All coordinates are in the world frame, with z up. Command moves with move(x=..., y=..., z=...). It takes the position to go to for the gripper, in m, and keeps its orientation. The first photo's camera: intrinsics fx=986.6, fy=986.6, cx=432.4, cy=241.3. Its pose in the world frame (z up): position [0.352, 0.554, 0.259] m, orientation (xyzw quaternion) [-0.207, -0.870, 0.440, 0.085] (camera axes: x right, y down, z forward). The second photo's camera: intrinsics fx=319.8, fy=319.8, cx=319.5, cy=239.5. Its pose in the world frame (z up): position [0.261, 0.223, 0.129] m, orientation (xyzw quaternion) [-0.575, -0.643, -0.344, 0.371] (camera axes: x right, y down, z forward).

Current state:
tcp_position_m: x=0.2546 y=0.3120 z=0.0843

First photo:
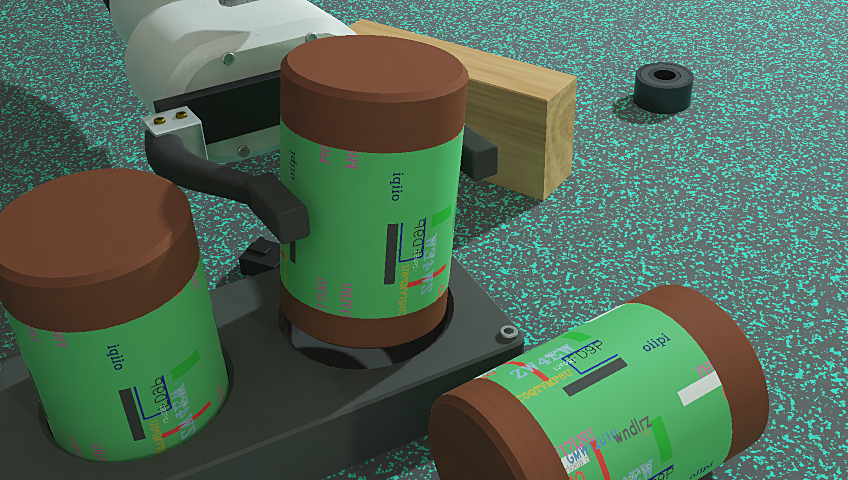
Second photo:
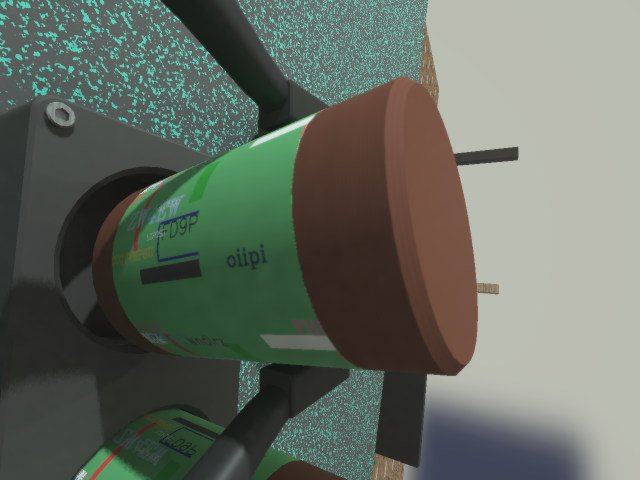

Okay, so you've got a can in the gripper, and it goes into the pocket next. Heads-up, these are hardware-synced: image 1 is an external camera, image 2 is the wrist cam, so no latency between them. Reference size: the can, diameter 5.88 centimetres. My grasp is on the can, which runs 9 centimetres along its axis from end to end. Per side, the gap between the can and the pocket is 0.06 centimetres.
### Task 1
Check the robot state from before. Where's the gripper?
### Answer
x=0.2546 y=0.3120 z=0.0843
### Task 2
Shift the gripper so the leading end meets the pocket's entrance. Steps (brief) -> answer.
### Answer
Now at x=0.2546 y=0.3120 z=0.0843
Move by x=-0.0023 y=-0.0042 z=-0.0056
x: 0.2546 - 0.0023 = 0.2523
y: 0.3120 - 0.0042 = 0.3078
z: 0.0843 - 0.0056 = 0.0787
Final answer: move(x=0.2523, y=0.3078, z=0.0787)
